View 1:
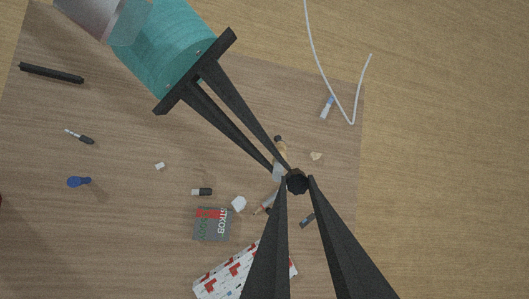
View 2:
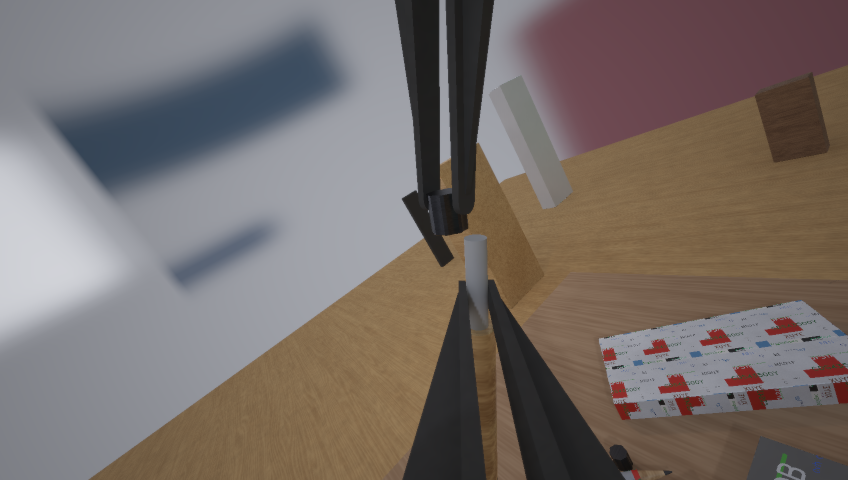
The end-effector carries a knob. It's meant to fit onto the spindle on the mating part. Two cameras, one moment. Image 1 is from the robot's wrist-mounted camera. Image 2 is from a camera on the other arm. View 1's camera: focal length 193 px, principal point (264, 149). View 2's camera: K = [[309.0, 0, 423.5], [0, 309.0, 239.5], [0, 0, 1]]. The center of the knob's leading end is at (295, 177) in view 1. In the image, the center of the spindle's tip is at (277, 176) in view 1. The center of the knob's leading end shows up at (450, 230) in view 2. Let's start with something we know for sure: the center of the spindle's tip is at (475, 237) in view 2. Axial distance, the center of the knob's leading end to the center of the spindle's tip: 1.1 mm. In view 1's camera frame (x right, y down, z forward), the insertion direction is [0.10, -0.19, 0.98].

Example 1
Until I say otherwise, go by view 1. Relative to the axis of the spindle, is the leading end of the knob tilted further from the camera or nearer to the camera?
further

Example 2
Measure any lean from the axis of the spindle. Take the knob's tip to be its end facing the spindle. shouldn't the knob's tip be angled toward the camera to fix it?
yes

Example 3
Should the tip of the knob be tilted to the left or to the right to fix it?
The tip should be tilted to the right.

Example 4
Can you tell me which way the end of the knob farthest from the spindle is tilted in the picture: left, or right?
Right
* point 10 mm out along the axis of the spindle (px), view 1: (277, 181)
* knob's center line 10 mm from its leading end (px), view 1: (296, 181)
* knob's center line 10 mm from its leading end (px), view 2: (447, 207)
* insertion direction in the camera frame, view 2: [0.08, 0.95, 0.31]
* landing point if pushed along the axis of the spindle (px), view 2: (450, 232)
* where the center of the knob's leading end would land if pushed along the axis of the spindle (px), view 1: (295, 177)

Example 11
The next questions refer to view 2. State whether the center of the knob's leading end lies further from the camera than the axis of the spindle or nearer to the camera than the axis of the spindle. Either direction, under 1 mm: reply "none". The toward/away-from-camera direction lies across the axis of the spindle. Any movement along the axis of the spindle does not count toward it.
further
